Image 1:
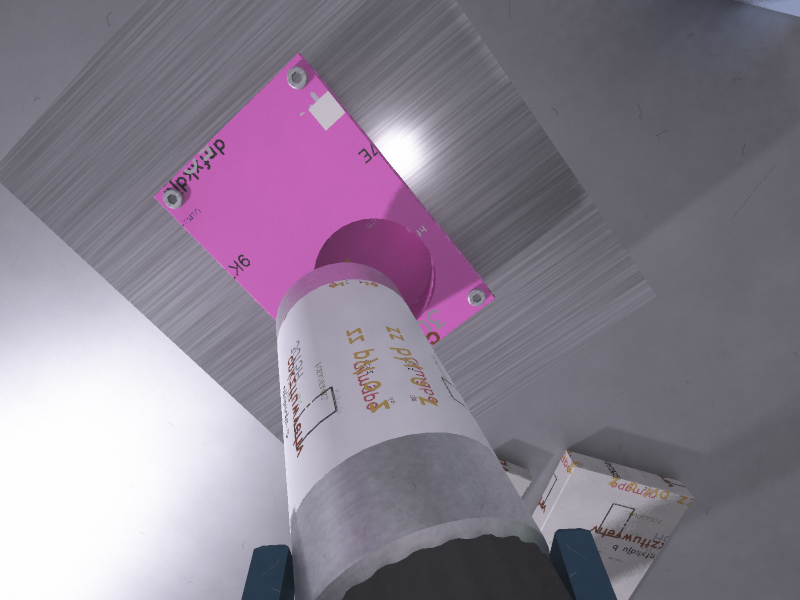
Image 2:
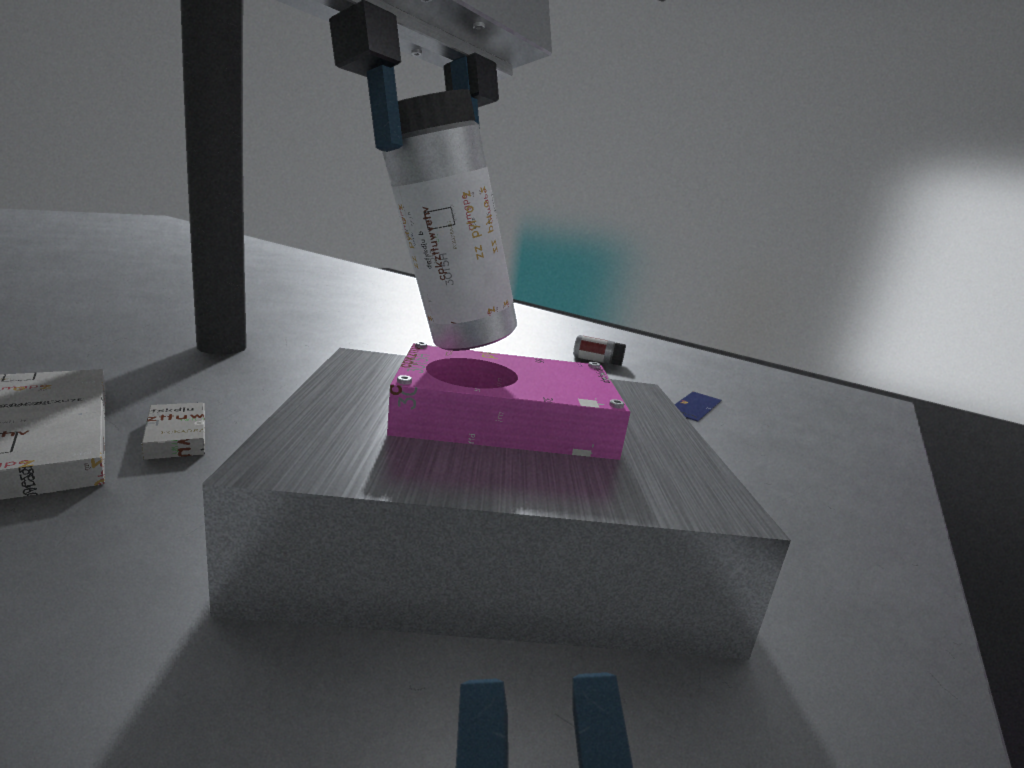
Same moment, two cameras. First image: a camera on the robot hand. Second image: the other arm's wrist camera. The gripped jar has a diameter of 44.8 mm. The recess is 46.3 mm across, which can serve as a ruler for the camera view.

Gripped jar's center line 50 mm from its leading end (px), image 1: (372, 416)
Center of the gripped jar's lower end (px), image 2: (476, 335)

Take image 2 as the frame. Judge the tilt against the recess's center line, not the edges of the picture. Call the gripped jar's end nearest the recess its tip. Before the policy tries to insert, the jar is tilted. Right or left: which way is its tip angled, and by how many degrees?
Right, 18 degrees

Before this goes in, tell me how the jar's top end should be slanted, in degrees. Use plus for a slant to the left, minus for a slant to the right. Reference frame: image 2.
-18°
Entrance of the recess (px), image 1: (374, 279)
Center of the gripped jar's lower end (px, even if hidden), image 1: (341, 318)
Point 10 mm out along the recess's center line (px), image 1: (373, 287)
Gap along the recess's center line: 15.4 mm
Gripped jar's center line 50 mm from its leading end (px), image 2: (453, 238)
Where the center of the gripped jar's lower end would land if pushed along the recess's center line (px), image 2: (472, 363)
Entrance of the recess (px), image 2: (472, 372)
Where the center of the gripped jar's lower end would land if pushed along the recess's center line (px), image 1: (346, 304)
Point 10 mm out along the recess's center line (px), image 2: (474, 353)
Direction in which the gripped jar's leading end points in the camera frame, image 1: [-0.27, -0.47, 0.84]

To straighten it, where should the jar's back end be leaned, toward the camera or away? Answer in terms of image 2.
It should be leaned away from the camera.

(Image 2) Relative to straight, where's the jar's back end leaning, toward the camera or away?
It's leaning toward the camera.
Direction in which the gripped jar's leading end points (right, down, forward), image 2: [0.19, 0.89, 0.41]

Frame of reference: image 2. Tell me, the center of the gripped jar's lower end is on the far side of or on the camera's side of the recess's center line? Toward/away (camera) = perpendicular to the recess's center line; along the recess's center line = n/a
Far side

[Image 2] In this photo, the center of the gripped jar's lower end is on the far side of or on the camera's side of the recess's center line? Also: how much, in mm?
Far side, 14.9 mm

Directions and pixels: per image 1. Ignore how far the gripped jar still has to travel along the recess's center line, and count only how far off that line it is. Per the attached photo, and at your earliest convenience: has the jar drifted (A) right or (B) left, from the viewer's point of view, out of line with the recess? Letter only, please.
B

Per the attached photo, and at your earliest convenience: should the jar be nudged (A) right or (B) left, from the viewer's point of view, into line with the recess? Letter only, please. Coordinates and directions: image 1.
A
